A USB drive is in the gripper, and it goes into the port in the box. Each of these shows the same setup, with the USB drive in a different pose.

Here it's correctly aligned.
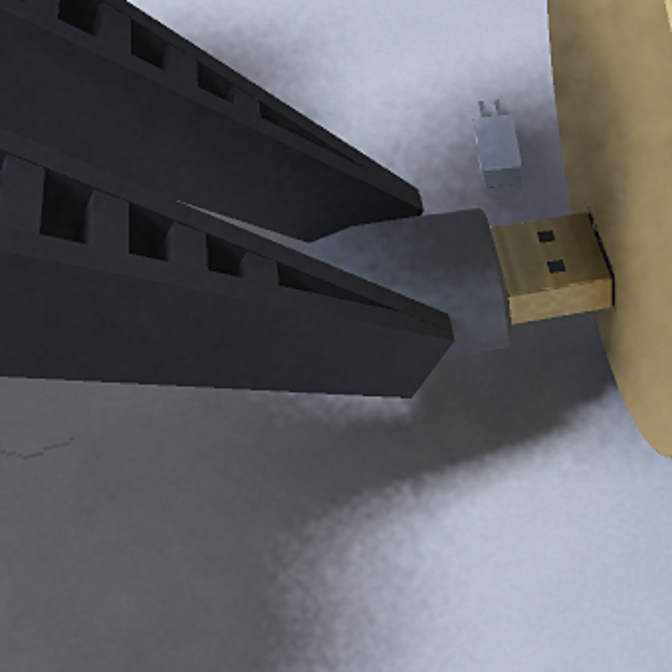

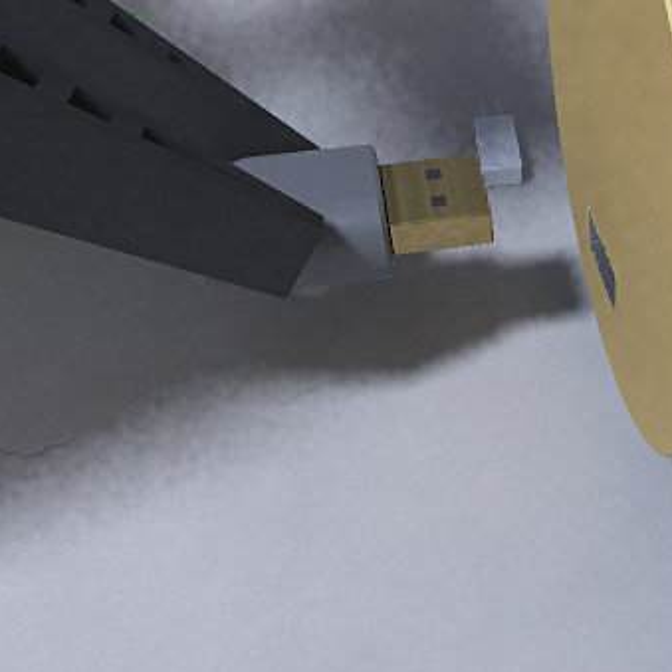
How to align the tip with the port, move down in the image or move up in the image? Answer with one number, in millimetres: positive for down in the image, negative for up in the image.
9.0
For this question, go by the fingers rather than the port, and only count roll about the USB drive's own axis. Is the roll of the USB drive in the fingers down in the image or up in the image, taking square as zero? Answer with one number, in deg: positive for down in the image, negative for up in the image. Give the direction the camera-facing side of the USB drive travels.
14
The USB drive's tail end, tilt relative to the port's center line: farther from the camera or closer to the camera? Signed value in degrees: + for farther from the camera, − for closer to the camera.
1
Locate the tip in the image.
(485, 197)
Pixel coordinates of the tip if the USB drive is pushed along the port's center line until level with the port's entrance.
(574, 184)

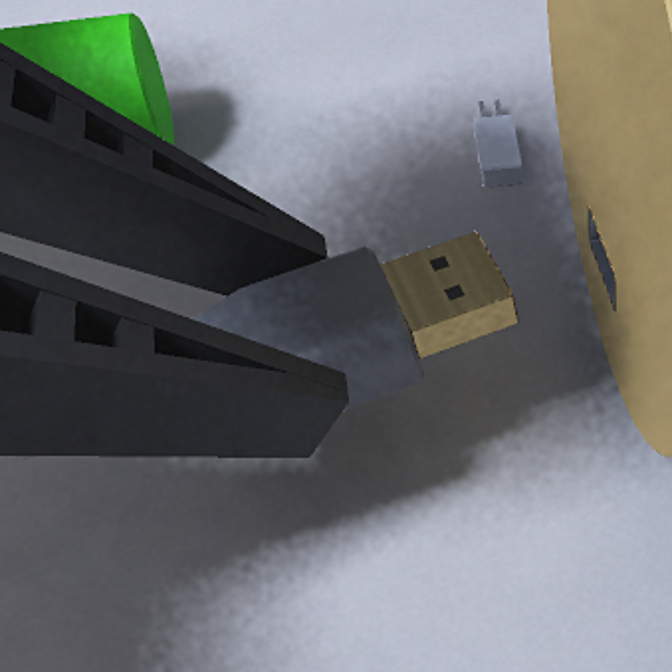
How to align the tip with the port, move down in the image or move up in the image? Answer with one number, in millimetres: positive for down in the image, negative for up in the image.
0.0
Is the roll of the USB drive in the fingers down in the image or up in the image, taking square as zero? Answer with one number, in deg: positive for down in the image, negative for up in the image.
0
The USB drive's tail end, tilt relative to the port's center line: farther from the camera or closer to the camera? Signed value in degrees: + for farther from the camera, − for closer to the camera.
-4
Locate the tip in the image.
(498, 275)
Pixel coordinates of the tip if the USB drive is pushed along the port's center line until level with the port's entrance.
(601, 258)

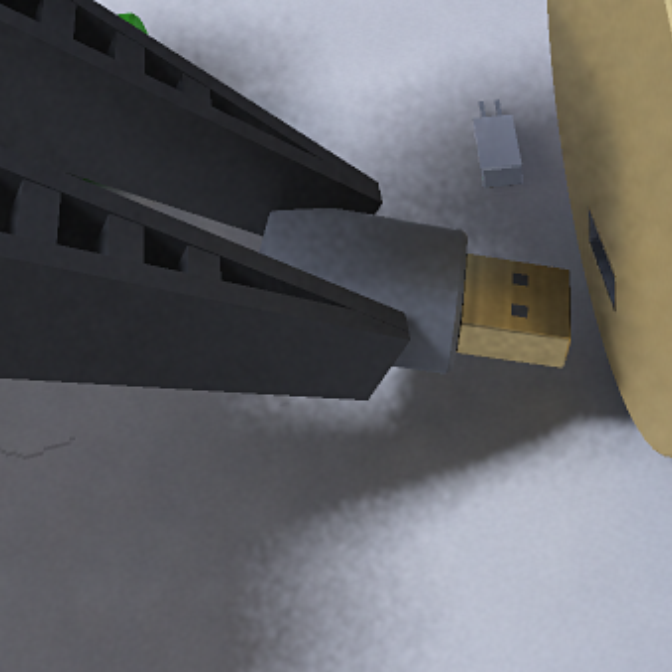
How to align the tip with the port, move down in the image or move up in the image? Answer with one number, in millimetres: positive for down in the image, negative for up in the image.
-5.9
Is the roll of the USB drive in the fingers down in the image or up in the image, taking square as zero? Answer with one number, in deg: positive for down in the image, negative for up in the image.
1
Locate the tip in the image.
(567, 318)
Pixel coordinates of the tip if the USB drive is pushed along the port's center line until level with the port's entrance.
(615, 309)

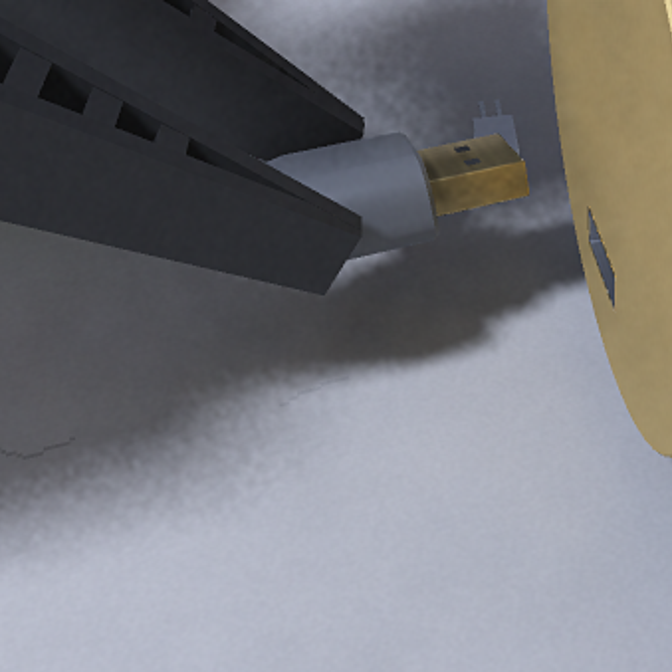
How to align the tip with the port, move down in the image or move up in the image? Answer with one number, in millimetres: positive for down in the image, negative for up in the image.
12.5
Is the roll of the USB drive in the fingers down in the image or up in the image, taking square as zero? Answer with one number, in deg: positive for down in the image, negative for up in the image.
-11
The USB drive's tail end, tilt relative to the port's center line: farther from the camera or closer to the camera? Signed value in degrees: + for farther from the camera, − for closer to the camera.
-5
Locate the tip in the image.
(514, 163)
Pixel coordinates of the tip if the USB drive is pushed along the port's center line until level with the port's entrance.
(562, 156)

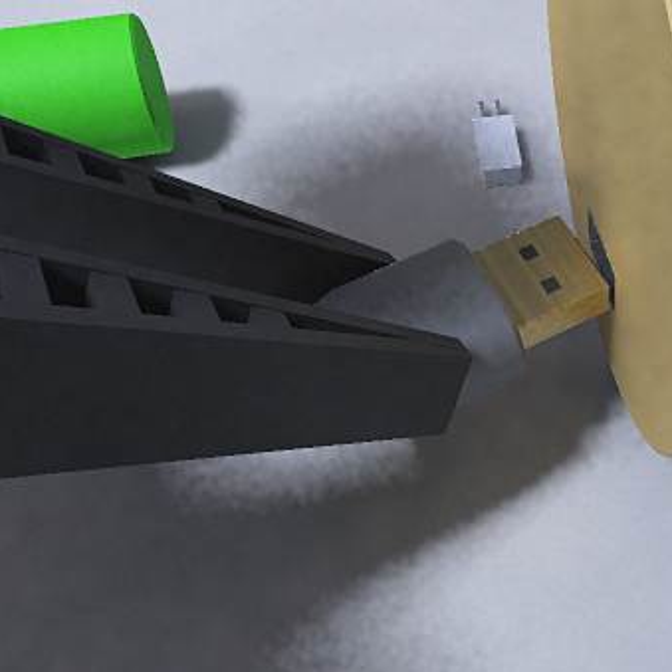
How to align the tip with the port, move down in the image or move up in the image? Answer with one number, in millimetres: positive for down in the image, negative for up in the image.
0.0
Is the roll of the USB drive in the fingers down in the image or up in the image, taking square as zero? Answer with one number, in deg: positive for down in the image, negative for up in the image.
20
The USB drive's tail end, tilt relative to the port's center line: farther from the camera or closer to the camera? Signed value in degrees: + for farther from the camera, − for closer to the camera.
-8
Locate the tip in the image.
(584, 261)
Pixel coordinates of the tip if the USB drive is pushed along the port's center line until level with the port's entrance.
(601, 258)

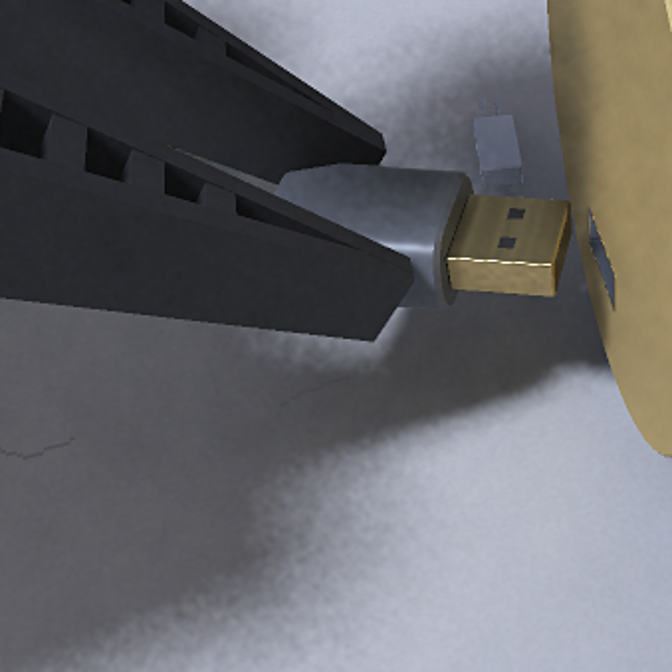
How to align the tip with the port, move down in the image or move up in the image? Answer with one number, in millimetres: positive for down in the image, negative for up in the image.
1.9
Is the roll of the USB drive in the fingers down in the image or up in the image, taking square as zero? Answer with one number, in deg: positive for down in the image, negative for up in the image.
0
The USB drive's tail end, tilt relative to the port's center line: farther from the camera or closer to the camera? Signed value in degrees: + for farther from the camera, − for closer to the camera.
18
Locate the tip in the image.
(563, 248)
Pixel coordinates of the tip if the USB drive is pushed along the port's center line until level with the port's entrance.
(601, 241)

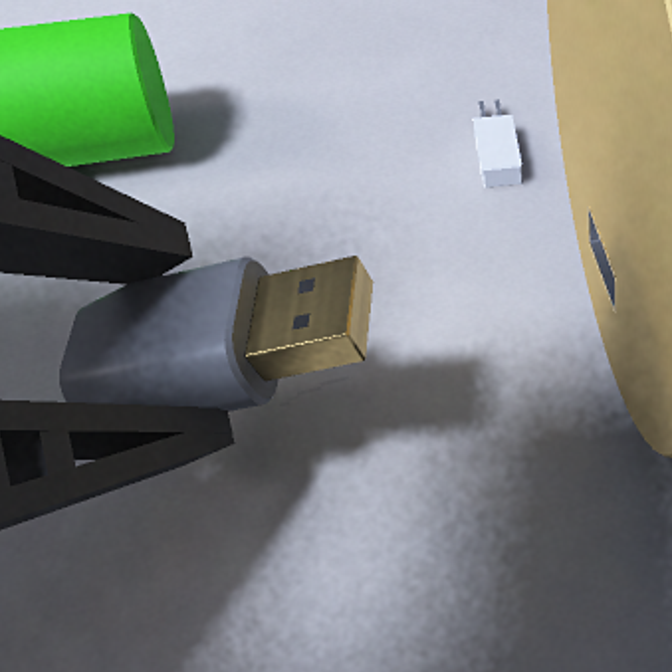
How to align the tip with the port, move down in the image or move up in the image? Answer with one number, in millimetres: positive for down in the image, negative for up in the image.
-0.9
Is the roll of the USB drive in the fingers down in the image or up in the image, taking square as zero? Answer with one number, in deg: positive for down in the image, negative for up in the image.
-30
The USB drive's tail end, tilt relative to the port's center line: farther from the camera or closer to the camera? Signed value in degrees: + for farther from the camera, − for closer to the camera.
19
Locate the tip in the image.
(361, 307)
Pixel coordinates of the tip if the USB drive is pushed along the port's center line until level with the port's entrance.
(607, 266)
